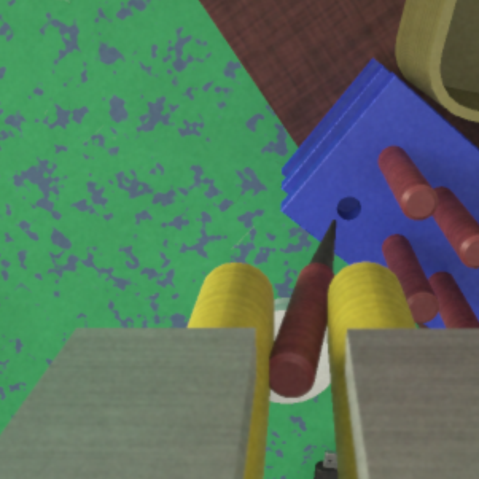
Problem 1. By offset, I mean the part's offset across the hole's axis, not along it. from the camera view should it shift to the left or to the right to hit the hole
to the right

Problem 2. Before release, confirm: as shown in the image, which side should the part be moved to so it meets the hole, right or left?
Right

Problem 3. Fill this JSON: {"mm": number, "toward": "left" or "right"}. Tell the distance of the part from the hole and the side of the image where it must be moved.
{"mm": 4.6, "toward": "right"}

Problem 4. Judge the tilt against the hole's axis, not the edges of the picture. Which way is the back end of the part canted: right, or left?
It's canted left.

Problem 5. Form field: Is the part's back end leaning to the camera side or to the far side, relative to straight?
The back end leans 3° to the camera side.

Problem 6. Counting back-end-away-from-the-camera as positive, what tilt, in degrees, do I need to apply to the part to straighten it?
3 degrees
